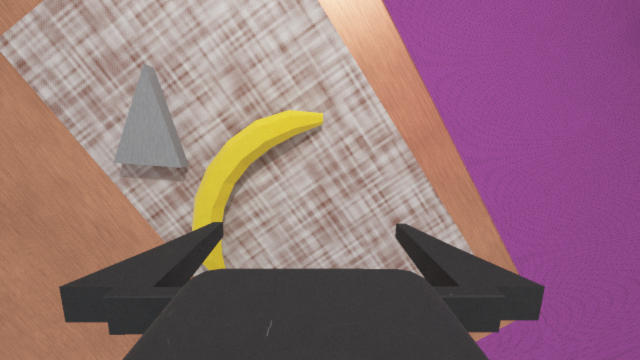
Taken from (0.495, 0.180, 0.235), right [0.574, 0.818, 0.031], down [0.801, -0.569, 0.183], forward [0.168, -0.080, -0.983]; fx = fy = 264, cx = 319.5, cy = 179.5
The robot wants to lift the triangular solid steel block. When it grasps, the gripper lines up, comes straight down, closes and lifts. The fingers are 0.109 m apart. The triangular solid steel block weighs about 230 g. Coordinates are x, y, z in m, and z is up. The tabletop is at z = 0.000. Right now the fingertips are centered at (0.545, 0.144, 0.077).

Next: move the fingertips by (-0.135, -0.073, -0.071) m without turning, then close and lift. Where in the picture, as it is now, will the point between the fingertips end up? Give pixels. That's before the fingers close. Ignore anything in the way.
(146, 121)

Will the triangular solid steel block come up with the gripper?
Yes.

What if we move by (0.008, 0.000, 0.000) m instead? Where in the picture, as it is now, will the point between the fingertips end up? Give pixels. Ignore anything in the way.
(317, 238)

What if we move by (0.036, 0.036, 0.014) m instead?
(394, 251)

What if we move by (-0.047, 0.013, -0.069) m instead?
(291, 149)
